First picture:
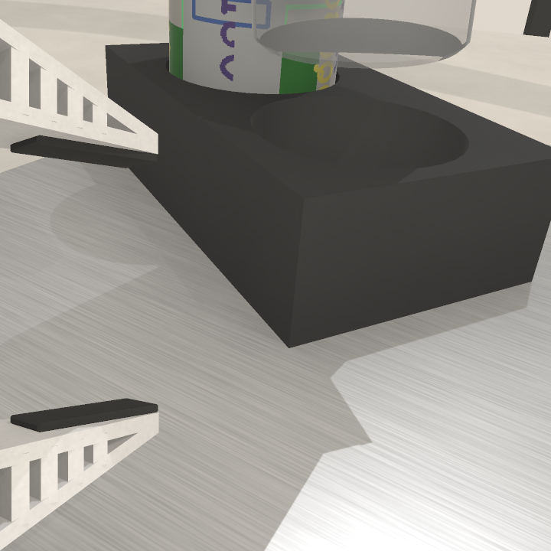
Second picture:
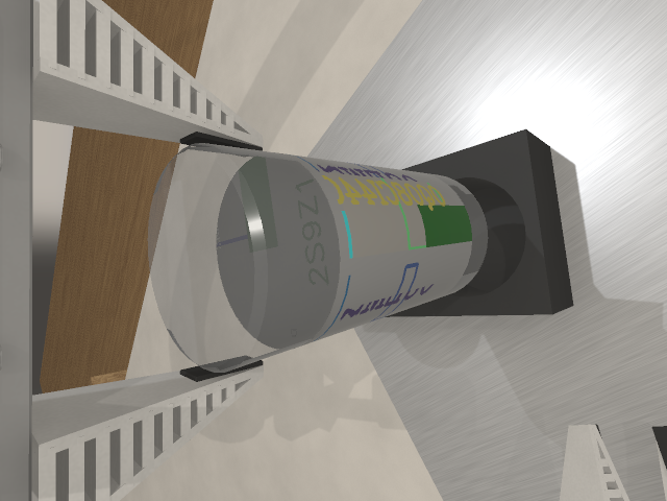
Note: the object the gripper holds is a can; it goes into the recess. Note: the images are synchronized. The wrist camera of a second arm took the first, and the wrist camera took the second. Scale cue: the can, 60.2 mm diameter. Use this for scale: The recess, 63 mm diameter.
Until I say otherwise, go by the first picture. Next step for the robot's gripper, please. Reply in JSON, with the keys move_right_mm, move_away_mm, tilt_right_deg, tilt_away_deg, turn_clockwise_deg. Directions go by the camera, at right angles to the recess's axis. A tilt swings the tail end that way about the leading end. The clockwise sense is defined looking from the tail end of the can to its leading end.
{"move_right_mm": 3.2, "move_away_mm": -5.7, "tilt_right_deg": 4, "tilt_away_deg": 3, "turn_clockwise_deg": 0}
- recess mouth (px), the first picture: (358, 127)
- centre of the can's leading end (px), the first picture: (359, 40)
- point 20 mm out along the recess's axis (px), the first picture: (368, 57)
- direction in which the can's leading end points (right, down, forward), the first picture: [0.00, 0.84, 0.54]
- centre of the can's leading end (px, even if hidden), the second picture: (428, 236)
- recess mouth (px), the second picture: (461, 237)
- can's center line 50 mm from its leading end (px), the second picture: (366, 242)
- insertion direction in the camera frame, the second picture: [0.69, 0.00, 0.72]
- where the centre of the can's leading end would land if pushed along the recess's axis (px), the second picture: (450, 237)
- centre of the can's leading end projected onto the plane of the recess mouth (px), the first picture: (348, 120)
